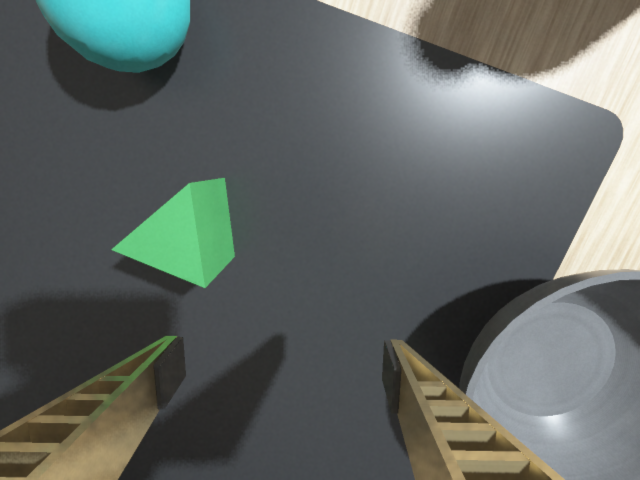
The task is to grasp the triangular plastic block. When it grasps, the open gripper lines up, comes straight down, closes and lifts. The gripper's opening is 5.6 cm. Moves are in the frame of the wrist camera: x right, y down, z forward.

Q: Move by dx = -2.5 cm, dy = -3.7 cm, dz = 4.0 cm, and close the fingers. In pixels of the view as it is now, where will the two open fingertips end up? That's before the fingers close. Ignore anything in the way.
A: [160, 229] and [301, 231]

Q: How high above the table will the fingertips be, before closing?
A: 2.6 cm

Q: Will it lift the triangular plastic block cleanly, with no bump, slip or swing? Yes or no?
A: No

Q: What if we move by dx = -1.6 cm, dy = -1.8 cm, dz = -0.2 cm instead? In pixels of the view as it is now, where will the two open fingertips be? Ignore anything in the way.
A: [126, 293] and [327, 297]
